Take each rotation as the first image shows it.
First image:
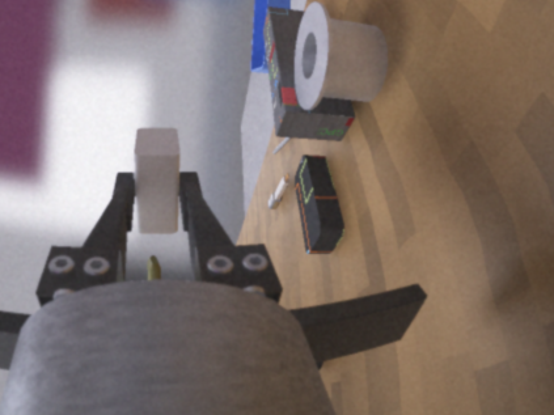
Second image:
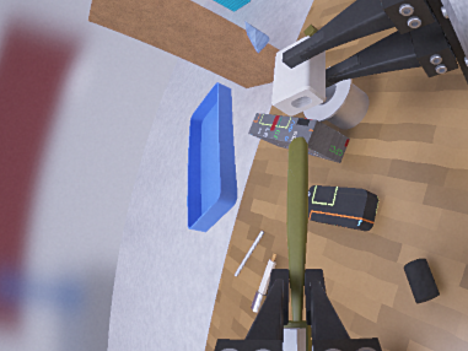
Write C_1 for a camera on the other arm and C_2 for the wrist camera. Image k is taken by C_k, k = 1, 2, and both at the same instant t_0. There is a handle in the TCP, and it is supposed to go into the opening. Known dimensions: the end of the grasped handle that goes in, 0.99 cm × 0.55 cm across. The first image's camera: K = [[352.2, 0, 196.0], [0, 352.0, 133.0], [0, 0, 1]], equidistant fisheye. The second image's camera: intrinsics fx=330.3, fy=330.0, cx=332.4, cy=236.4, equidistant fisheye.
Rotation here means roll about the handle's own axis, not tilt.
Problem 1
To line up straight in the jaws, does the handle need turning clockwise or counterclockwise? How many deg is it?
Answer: Counterclockwise, 24°
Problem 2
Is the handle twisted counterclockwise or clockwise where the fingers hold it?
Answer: Clockwise
